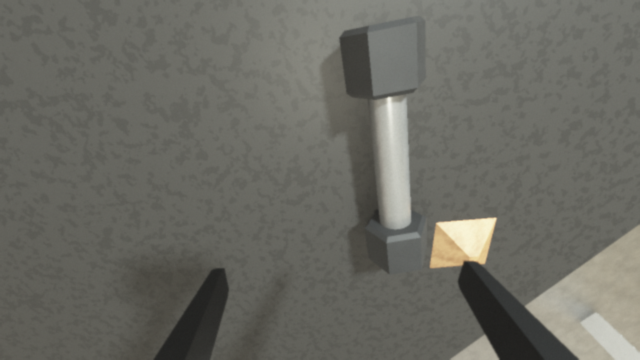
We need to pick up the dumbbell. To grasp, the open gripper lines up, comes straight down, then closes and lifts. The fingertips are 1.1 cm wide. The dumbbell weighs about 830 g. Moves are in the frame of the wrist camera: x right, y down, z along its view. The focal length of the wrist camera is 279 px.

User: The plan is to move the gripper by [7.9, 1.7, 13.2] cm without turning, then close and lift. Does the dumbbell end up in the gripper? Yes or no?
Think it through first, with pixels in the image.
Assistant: Open fingertips: [384, 241] and [476, 238]
Their height above the table: 3.1 cm
Way in: a finger hits the dumbbell at [388, 256].
Answer: No
